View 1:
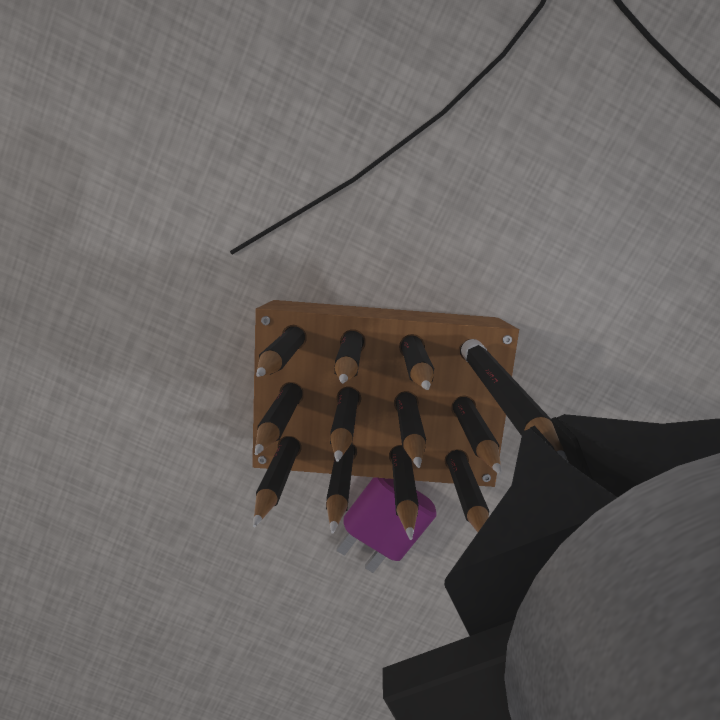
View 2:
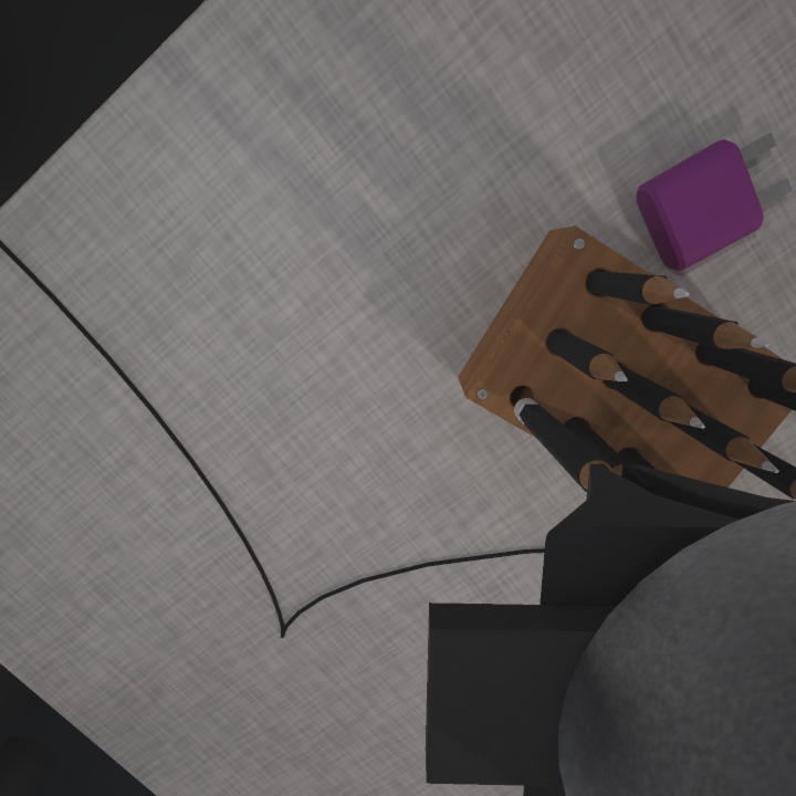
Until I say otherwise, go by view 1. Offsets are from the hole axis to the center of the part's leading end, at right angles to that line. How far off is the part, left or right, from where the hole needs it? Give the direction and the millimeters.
1.4 mm left

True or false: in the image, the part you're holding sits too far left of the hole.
True

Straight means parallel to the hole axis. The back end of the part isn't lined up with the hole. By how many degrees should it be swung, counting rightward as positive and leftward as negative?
-2°

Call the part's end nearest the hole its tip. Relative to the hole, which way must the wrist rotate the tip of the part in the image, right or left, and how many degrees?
Right, 2 degrees

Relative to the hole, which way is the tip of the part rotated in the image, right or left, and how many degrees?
Left, 2 degrees

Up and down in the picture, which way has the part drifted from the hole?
Up

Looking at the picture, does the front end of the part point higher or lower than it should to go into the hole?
higher

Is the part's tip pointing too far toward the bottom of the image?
No
